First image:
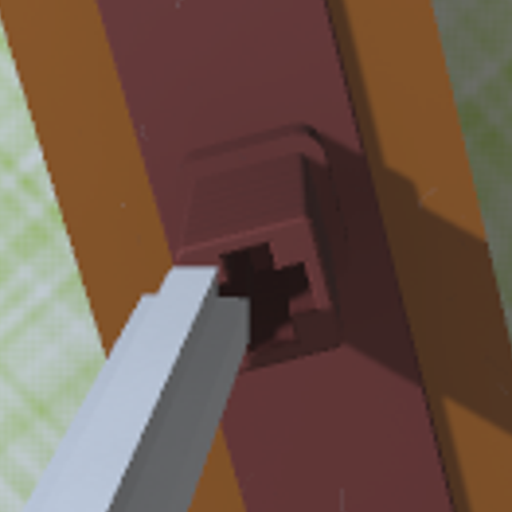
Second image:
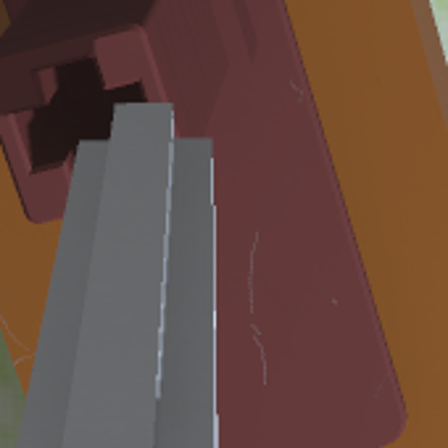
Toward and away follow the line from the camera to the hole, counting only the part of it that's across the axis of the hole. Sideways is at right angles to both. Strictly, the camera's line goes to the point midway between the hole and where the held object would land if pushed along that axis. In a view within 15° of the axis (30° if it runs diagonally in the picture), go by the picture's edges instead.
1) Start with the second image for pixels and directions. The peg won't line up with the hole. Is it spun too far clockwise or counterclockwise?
It's spun 15° too far clockwise.

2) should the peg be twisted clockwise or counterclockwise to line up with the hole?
counterclockwise

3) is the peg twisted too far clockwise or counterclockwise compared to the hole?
clockwise

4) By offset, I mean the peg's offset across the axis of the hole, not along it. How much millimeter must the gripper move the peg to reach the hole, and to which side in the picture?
6 mm to the left

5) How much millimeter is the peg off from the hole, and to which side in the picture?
6 mm to the right

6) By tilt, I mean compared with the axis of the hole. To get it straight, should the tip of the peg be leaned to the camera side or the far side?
Lean it 5° to the camera side.

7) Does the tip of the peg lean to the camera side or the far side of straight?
It leans to the far side, by 5°.

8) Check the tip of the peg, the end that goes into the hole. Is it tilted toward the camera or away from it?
Away from it

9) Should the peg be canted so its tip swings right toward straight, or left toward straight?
Right

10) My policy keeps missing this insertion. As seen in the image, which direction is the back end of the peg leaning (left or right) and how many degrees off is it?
Right, 4 degrees
